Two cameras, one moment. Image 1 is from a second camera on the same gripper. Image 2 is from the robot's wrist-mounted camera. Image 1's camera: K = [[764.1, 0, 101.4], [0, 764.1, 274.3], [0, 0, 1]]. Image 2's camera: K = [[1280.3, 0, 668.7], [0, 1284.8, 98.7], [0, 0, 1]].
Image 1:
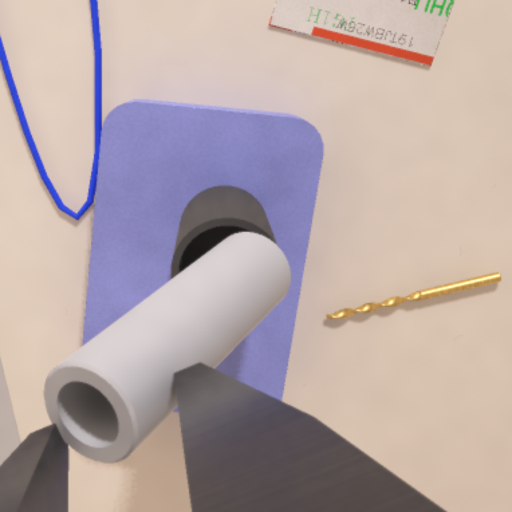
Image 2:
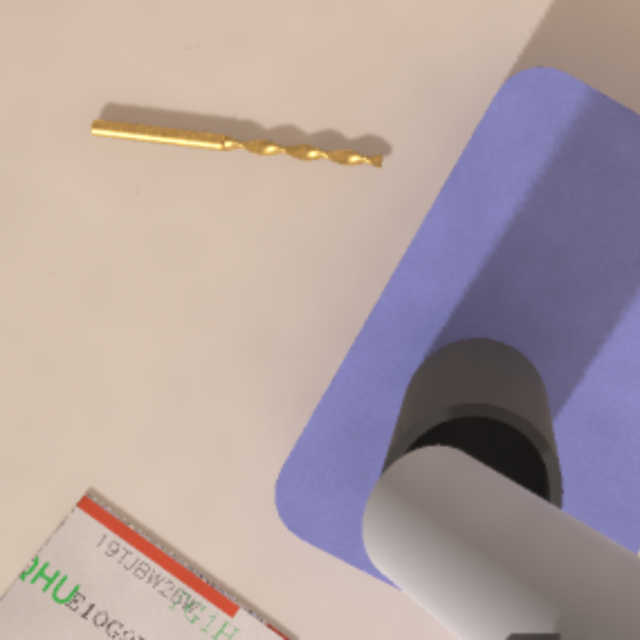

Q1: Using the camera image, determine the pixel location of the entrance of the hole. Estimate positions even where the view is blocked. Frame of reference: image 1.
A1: (226, 272)
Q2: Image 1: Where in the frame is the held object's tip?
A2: (251, 271)
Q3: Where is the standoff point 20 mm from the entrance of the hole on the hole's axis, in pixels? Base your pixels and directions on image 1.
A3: (228, 292)
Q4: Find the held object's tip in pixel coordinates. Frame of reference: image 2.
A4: (427, 514)
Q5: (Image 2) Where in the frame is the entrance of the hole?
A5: (471, 495)
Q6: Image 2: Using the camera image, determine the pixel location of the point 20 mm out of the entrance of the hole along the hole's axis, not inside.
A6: (468, 535)
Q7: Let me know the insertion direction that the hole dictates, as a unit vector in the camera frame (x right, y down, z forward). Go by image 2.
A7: [-0.14, 0.00, 0.99]
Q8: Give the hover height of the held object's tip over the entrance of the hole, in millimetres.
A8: 8.6
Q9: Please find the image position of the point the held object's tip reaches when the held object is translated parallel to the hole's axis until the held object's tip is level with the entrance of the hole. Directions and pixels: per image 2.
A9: (429, 497)
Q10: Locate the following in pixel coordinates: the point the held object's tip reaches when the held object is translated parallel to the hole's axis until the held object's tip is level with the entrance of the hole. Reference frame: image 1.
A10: (249, 263)
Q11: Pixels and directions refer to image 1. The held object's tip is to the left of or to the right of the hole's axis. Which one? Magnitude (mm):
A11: 6.1 mm right
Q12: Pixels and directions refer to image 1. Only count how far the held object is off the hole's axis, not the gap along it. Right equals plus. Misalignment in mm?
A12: 6.1 mm
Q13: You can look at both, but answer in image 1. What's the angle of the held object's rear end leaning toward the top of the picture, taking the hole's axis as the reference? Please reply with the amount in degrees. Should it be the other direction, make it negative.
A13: -8.9
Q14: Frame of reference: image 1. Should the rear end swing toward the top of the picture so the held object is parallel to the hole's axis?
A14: yes
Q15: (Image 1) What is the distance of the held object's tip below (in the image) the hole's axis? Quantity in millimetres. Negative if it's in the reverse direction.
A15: -2.9
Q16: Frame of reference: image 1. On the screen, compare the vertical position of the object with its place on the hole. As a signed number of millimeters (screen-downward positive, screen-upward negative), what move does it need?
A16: +2.9 mm
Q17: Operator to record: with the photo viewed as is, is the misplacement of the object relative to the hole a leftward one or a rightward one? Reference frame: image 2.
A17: Leftward
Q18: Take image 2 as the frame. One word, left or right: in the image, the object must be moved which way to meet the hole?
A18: right
